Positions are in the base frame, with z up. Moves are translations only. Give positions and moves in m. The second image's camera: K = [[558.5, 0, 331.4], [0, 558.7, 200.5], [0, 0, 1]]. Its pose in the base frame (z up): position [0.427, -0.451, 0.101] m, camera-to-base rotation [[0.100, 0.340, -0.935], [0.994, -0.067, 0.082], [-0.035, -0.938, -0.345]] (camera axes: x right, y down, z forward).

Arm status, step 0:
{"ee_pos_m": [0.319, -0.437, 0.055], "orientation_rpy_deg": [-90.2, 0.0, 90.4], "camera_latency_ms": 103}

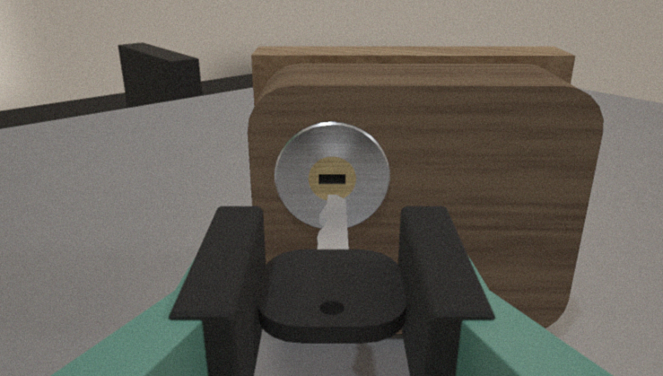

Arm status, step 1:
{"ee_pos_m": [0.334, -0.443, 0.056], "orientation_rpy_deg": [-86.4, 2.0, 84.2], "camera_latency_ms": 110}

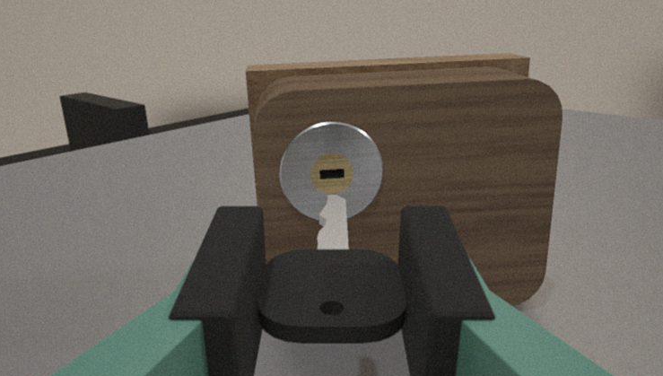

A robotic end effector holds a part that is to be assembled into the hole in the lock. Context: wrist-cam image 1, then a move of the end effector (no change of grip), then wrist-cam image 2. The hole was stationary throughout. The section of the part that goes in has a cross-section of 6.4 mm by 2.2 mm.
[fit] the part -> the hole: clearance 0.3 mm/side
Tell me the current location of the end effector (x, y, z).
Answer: [0.334, -0.443, 0.056]

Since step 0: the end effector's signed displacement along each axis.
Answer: [0.015, -0.006, 0.001]

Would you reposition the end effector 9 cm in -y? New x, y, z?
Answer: [0.334, -0.533, 0.056]
